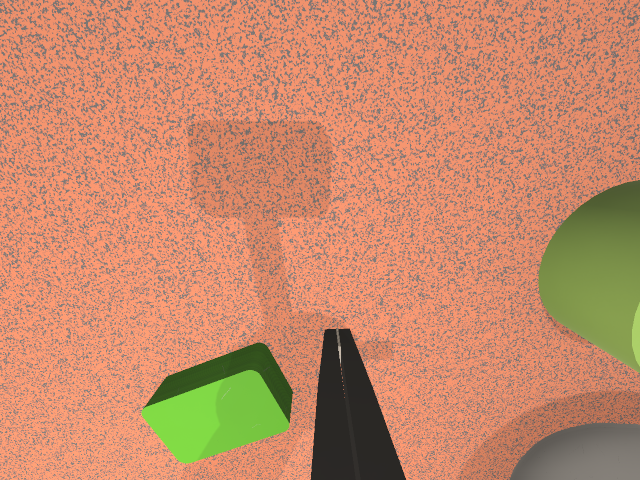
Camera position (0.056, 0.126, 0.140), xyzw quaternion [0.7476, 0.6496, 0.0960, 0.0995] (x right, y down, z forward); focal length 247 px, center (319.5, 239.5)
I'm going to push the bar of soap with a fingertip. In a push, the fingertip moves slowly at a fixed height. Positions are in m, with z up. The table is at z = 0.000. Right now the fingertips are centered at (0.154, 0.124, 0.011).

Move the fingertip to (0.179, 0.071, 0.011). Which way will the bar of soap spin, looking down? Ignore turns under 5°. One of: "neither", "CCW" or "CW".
neither
